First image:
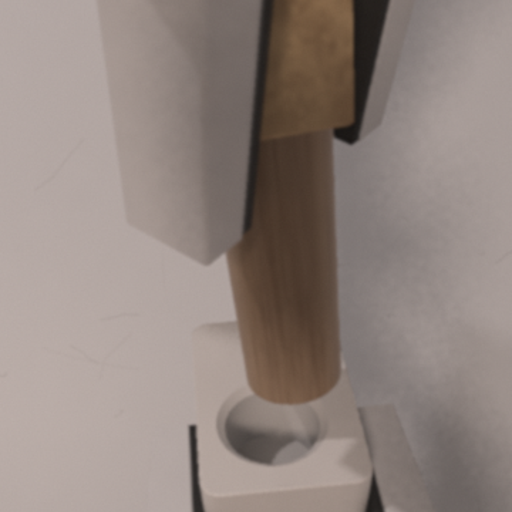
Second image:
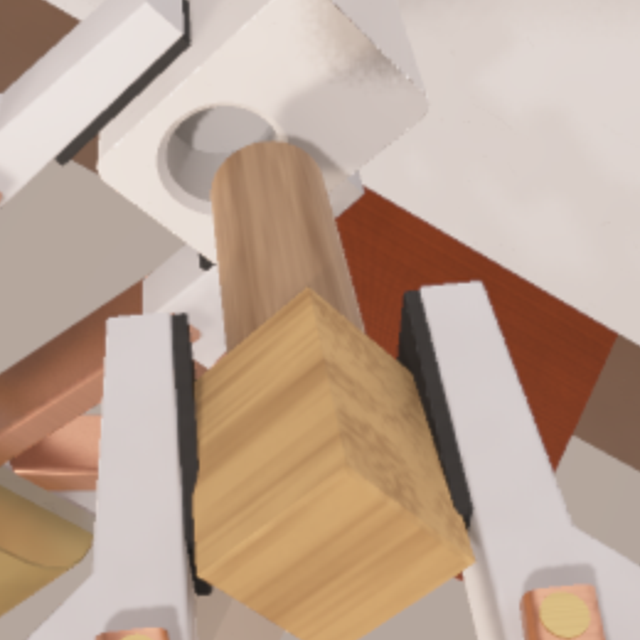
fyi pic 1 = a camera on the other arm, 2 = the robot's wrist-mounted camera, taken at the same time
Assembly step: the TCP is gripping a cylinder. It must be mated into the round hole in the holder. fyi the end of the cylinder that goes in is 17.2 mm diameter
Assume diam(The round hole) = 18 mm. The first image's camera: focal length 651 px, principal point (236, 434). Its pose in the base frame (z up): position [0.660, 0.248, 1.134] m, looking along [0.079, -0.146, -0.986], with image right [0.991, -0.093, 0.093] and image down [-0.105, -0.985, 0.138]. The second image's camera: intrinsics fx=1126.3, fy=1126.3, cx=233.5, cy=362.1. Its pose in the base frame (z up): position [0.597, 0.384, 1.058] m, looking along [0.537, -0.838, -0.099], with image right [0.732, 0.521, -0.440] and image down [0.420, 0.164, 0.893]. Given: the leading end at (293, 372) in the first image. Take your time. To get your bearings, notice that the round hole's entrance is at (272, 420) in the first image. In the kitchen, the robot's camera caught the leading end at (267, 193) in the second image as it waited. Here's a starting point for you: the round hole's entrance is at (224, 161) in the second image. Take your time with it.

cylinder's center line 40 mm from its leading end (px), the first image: (270, 153)
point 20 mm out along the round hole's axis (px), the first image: (270, 342)
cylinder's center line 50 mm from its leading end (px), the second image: (307, 405)
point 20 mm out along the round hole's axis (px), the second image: (230, 242)
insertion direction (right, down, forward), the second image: [-0.05, -0.70, 0.71]
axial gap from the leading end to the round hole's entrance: 8.1 mm
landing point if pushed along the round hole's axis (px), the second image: (264, 162)
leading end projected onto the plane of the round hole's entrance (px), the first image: (292, 402)

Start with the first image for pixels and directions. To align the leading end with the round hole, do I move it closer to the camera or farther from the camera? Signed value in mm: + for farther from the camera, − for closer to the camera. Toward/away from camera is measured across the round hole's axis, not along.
-4.7

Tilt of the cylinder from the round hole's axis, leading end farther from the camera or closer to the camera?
closer

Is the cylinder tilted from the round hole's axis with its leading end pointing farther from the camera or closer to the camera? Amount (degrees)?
closer, 5°

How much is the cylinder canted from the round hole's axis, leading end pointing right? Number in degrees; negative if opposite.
5

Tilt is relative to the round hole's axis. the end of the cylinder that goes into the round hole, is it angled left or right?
right

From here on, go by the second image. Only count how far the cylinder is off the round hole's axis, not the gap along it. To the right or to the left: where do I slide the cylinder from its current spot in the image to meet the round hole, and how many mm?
To the left, 6.1 mm

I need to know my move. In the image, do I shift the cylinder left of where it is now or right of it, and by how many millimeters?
Left of it, 6.1 mm
